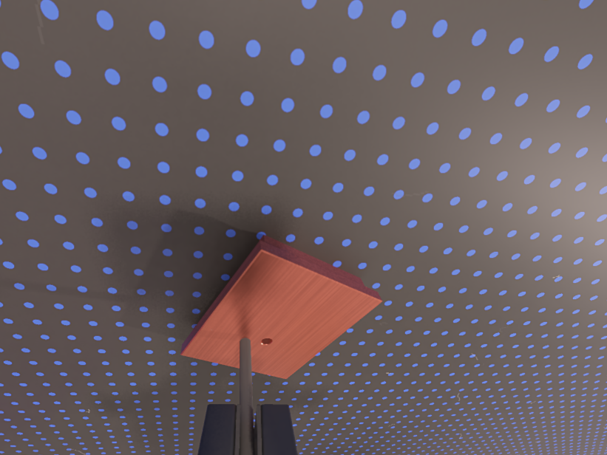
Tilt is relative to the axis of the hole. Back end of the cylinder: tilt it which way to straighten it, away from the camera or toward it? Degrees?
Away from the camera, 5°
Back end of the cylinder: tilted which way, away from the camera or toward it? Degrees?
Toward the camera, 5°
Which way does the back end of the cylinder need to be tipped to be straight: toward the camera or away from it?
The back end needs to be tipped away from the camera.
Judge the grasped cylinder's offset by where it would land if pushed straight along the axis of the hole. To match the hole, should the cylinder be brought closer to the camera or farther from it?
Farther
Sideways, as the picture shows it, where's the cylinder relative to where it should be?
Too far left
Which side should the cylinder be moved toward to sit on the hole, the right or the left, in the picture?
right
